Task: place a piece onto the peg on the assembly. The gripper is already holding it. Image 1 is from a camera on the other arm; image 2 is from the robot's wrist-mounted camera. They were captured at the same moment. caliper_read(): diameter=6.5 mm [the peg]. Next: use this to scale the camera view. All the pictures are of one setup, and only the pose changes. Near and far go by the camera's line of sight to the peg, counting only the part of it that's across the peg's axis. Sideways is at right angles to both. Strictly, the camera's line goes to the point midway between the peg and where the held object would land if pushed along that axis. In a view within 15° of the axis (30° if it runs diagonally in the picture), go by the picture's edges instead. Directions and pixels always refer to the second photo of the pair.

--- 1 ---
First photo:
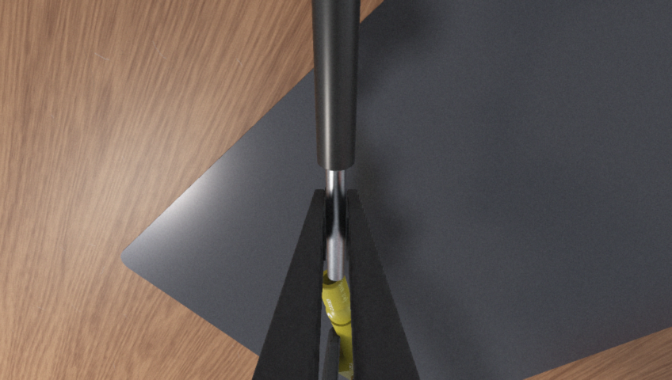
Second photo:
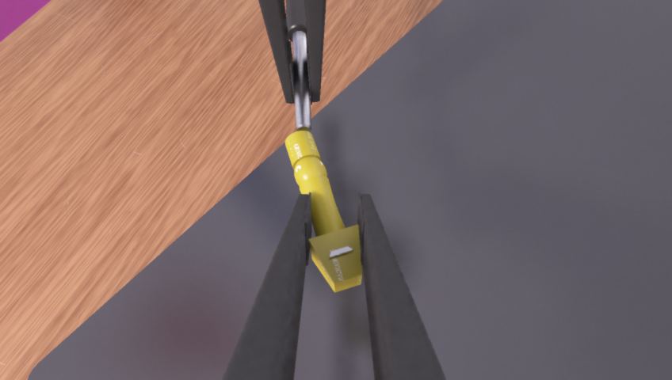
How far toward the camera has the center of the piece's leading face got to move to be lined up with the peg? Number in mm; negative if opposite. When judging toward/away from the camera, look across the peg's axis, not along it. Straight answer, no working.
2

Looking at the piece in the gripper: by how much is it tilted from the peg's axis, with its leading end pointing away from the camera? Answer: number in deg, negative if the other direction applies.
6

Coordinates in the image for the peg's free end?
(303, 130)

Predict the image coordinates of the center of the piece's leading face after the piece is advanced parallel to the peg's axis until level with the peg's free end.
(298, 132)

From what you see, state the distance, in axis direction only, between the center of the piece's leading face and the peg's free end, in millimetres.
3 mm

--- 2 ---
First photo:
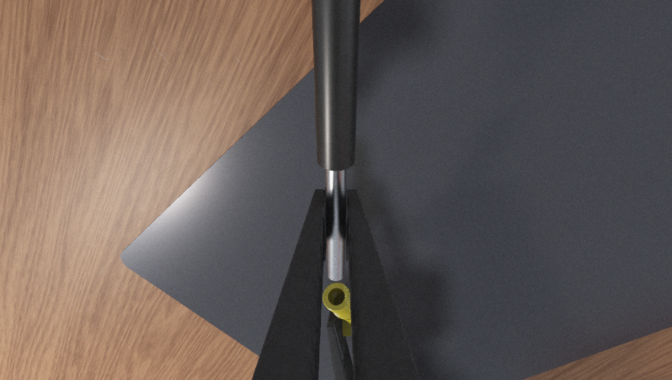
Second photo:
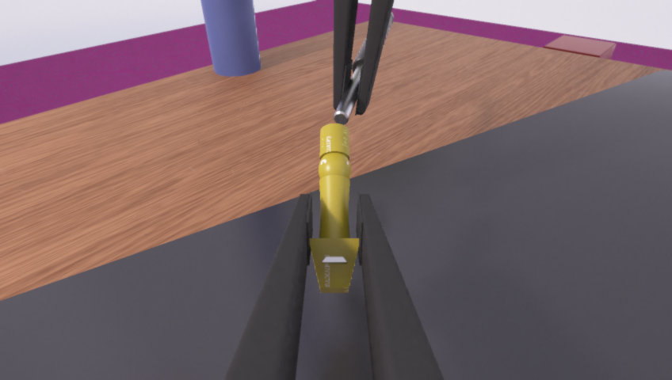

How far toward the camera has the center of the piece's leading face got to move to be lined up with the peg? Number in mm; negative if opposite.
-1

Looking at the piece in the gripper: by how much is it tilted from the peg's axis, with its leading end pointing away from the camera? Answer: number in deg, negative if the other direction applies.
-21

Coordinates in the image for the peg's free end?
(340, 119)

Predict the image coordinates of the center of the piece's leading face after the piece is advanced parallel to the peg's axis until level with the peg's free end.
(341, 116)

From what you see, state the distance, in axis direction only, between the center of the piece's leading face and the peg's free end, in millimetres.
11 mm

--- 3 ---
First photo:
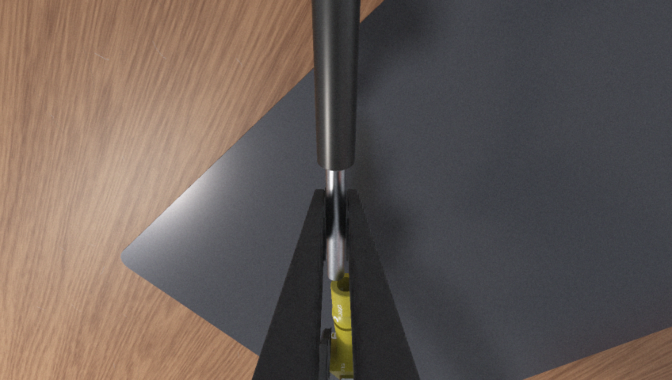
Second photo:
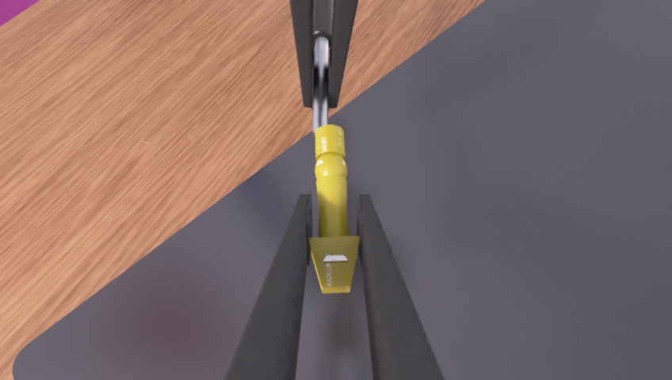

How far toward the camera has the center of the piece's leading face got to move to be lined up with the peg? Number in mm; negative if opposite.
-3

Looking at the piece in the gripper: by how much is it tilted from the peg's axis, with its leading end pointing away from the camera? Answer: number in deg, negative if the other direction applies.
0

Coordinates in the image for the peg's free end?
(319, 135)

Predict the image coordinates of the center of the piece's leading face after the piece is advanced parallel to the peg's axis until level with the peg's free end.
(329, 130)

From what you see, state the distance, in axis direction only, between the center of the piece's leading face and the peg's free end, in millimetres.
1 mm

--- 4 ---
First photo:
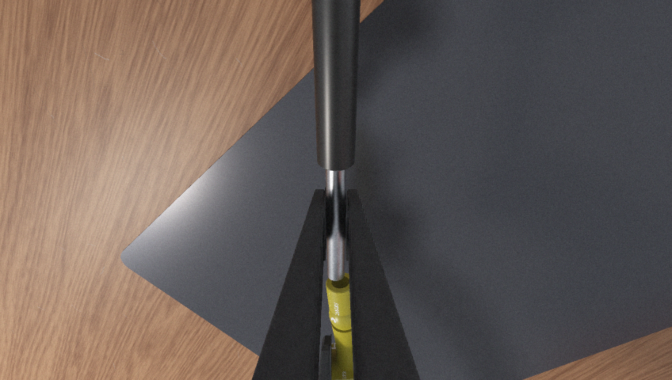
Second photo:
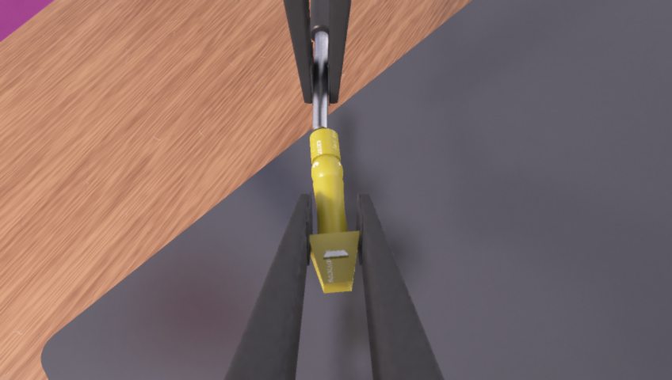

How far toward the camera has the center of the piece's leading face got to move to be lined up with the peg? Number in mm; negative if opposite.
-1

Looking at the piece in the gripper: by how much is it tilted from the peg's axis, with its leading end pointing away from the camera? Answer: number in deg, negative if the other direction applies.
7

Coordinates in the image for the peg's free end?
(319, 131)

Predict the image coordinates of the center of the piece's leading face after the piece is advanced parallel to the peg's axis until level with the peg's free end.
(323, 130)

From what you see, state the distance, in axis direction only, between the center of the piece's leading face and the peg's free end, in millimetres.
3 mm

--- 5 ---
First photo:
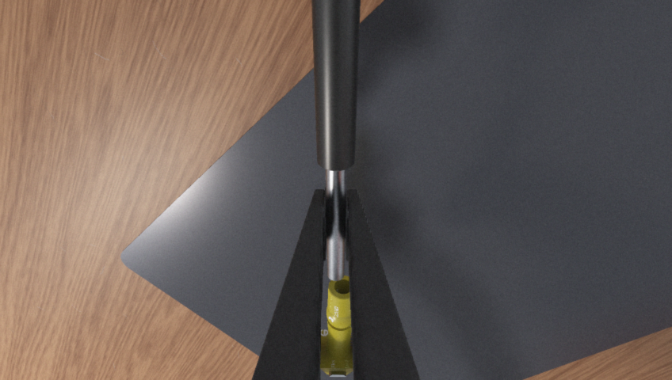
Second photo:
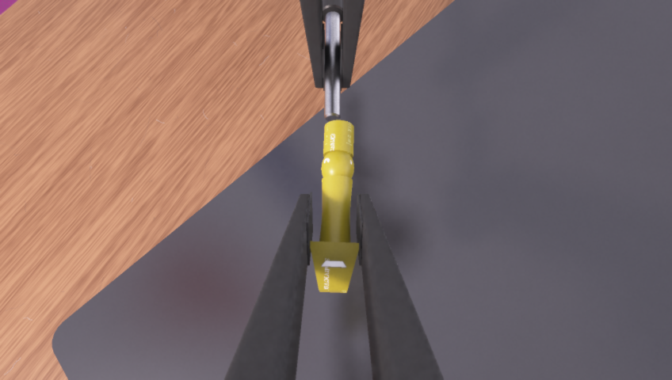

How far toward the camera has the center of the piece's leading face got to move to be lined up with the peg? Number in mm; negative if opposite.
-2

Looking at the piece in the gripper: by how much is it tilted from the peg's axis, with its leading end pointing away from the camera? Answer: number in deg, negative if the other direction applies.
-2

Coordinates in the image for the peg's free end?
(332, 118)

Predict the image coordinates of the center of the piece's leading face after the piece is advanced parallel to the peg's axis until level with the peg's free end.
(339, 116)

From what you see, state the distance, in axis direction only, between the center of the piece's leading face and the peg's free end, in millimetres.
4 mm
